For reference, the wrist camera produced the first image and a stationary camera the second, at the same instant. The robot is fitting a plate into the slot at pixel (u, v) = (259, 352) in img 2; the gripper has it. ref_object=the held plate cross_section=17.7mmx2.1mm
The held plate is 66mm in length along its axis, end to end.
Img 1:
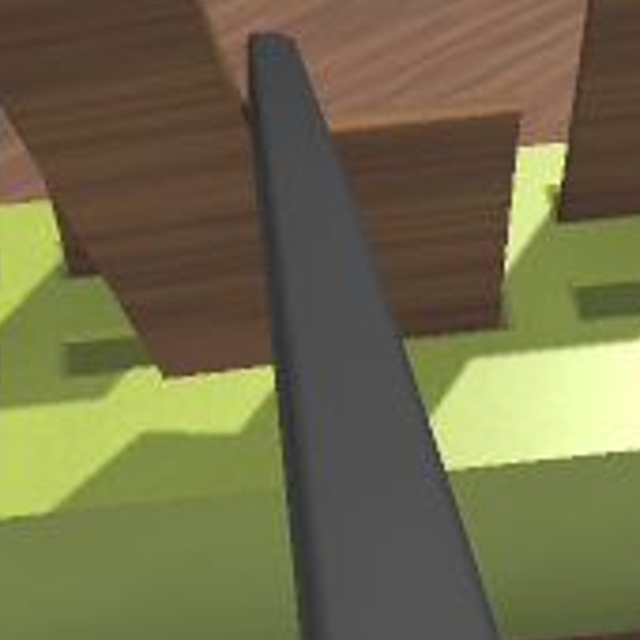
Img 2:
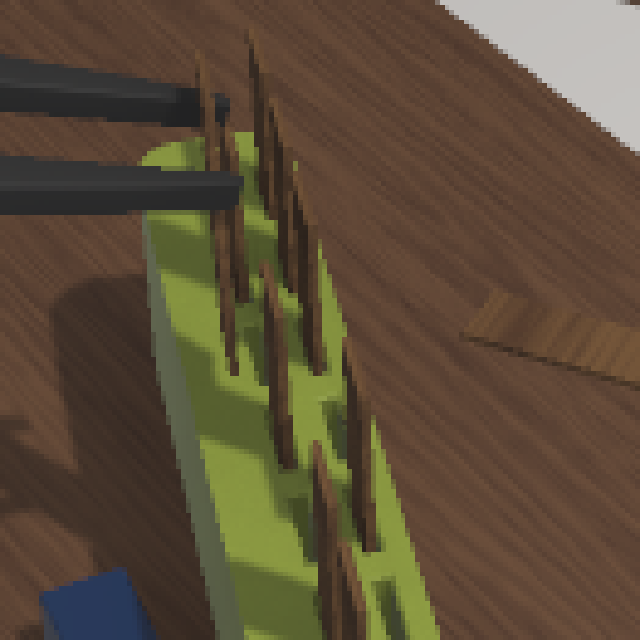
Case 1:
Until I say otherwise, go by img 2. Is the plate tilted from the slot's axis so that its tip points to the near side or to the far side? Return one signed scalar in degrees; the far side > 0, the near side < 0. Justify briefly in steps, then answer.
Tip at x=230, y=353
50 mm back along its center line: x=210, y=139
If it were straight, that would be at x=214, y=160
The difference has a component of 24.3 px to the far side
At about 3.05 px/mm, that's 24.3 / 3.05 = 8.0 mm
Its back end leans asin(8.0 / 50) = 9° that way, so its tip points to the near side
Answer: -9
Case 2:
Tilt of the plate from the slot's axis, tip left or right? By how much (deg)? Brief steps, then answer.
Tip at x=230, y=353
50 mm back along its center line: x=210, y=139
If it were straight, that would be at x=214, y=160
The difference has a component of 3.1 px left
At about 5.15 px/mm, that's 3.1 / 5.15 = 0.6 mm
Its back end leans asin(0.6 / 50) = 1° that way, so its tip points right
Answer: 1 degree right
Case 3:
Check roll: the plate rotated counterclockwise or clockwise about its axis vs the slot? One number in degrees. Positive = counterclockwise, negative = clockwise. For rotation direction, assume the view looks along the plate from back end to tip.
-3
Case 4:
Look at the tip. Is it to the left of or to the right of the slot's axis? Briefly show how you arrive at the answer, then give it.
Tip at x=230, y=353, slot at x=259, y=352
Gap along the axis ≈ 9.7 mm
Pushed straight in, it lands at x=233, y=389
Its miss has a component of 29.2 px left
Scale that way ≈ 4.86 px/mm
Offset = 29.2 / 4.86 = 6.0 mm
Answer: left
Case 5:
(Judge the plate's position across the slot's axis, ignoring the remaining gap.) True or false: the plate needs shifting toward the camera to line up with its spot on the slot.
False
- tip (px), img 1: x=252, y=359
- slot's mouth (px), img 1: x=156, y=346
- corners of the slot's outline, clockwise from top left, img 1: x=64, y=340, x=246, y=320, x=249, y=352, x=65, y=372
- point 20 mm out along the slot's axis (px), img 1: x=136, y=253
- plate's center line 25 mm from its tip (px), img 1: x=191, y=237
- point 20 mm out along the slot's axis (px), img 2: x=254, y=279
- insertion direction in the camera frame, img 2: [-0.04, 0.82, 0.56]
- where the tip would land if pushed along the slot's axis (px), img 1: x=257, y=401
